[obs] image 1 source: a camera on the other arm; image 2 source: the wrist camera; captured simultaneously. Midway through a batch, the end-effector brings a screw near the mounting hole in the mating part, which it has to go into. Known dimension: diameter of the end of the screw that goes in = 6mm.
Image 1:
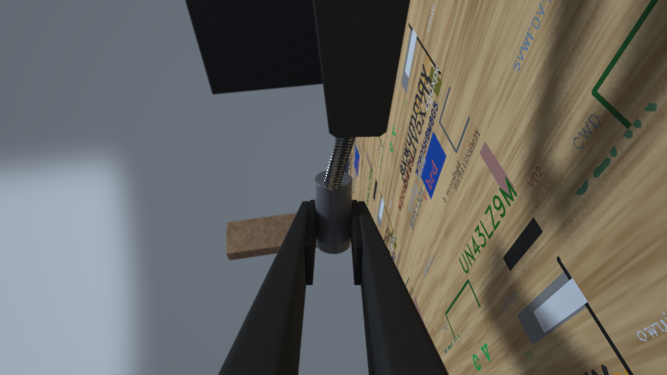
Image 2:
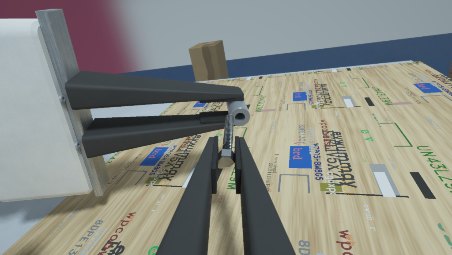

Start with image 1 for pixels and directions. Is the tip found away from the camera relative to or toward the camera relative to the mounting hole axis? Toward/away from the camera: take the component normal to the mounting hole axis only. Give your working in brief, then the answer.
Image 1: tip at [331, 185], mounting hole at [333, 178]
Image 2: tip at [229, 117], mounting hole at [240, 117]
Let g be the gap along the axis, d the offset away from image 1's camera, and s the offset to the right in image 1
s ≈ -0.8 mm
In image 1 it looks -2.7 mm out along the axis: 0.87 g + 0.49 d = -2.7
In image 2 it looks -6.5 mm across the axis (right is positive): 0.95 d - 0.3 s = -6.5
Solving: g = 0.9 mm, d = -7.1 mm
Answer: Toward
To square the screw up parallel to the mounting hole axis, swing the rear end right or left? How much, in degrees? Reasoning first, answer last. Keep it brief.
Tip at [331, 185]
10 mm back along its center line: [338, 163]
If it were straight, that would be at [331, 160]
The difference has a component of 7.0 px right
At about 2.95 px/mm, that's 7.0 / 2.95 = 2.4 mm
Its rear end leans asin(2.4 / 10) = 14° that way, so its tip points left
Answer: Left, 14°
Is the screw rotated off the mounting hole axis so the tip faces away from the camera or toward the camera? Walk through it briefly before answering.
If it were straight, the screw would be seen about 60° from end-on
It's seen about 52° from end-on
Its rear end leans 60 - 52 = 8° toward the camera, so its tip points away from the camera
Answer: Away
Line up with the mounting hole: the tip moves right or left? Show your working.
Tip at [331, 185], mounting hole at [333, 178]
Gap along the axis ≈ 0.9 mm
Pushed straight in, it lands at [331, 188]
Its miss has a component of 2.2 px left
Scale that way ≈ 2.75 px/mm
Offset = 2.2 / 2.75 = 0.8 mm
Answer: Right
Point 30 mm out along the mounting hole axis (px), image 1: [333, 99]
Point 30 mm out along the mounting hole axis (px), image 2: [247, 139]
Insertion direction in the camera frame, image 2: [-0.09, -0.47, 0.88]
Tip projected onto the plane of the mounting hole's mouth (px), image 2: [229, 116]
